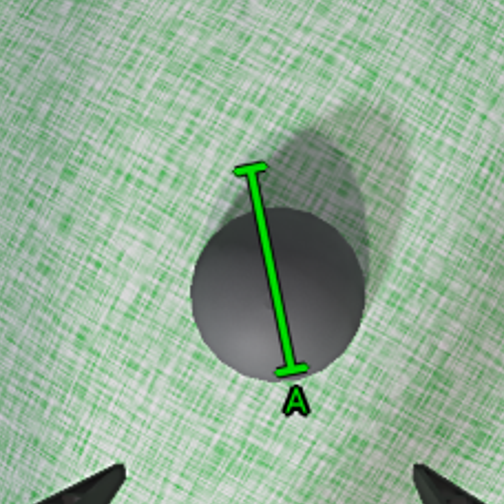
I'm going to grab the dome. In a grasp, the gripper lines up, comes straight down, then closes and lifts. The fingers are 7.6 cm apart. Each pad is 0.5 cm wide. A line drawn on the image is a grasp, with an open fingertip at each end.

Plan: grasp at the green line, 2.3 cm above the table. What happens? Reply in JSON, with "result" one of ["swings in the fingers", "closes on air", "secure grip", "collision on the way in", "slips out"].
{"result": "collision on the way in"}
